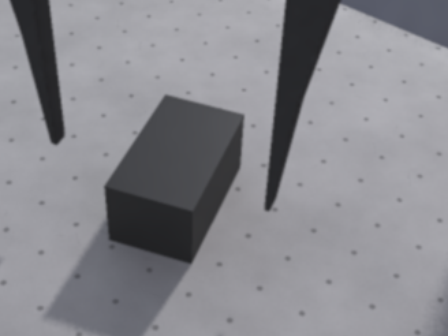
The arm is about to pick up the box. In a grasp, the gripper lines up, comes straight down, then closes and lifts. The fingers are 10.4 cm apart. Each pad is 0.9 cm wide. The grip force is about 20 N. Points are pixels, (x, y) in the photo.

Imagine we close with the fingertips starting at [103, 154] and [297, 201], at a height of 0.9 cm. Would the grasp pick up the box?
Yes.
